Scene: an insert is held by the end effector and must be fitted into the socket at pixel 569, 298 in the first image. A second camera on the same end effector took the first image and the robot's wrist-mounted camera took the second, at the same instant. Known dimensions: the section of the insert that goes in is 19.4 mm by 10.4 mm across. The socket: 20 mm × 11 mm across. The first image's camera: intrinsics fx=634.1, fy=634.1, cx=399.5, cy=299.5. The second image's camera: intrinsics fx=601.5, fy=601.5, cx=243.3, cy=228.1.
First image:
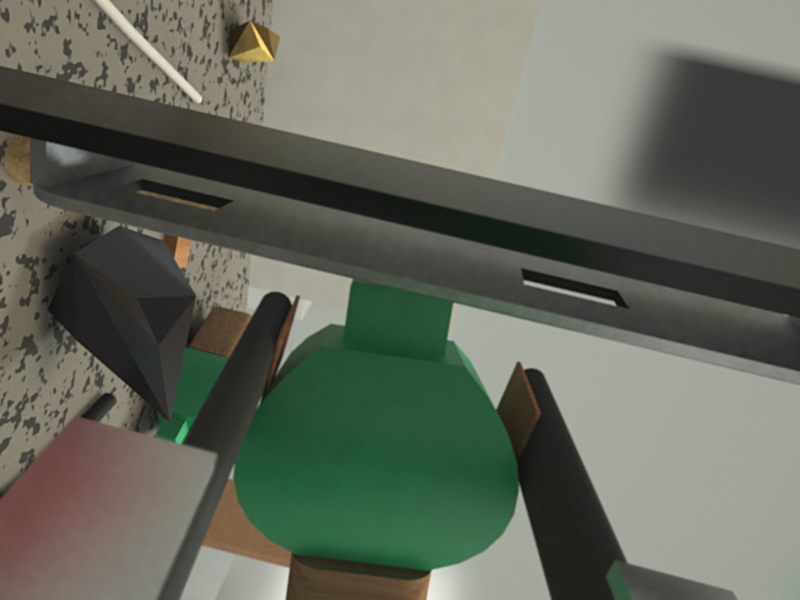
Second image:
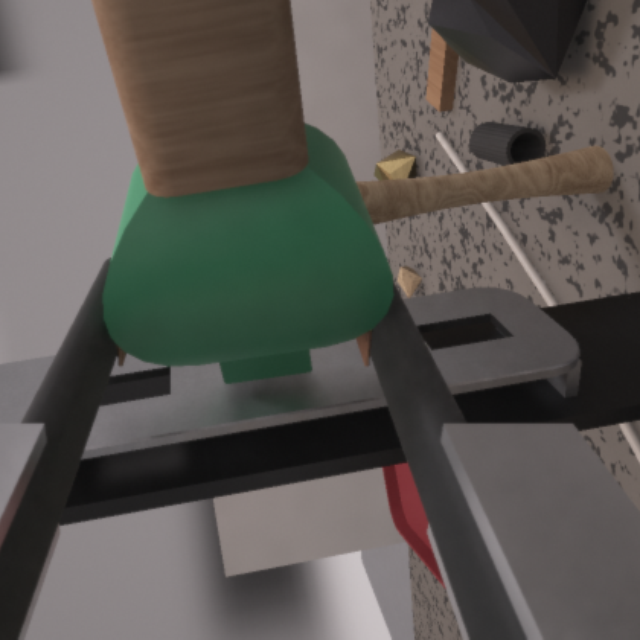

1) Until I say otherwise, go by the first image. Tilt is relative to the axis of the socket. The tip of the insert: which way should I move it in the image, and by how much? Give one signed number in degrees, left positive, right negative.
-5°
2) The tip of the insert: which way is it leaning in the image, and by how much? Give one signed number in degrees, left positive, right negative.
5°
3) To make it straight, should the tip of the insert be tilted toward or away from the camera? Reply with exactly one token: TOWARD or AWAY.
TOWARD
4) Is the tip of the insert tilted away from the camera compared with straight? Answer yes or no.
yes
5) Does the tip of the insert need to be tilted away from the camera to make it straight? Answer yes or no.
no
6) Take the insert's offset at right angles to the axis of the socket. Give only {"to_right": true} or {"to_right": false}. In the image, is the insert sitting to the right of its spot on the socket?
{"to_right": false}
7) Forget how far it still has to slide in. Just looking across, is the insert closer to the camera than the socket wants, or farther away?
closer
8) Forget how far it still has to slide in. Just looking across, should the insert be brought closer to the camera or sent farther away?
farther away
